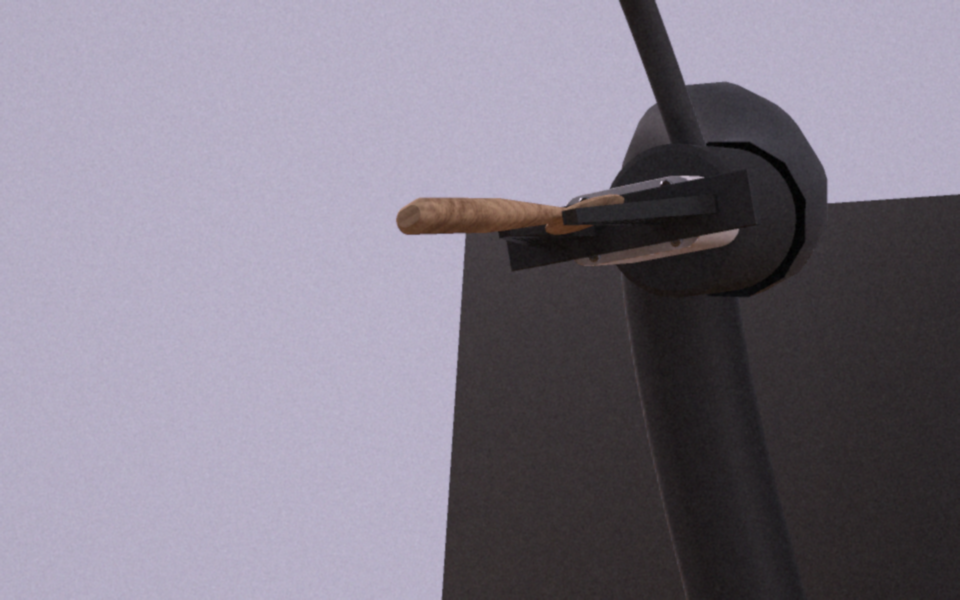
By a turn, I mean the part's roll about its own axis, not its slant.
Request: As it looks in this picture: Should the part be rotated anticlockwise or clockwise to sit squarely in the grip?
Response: clockwise
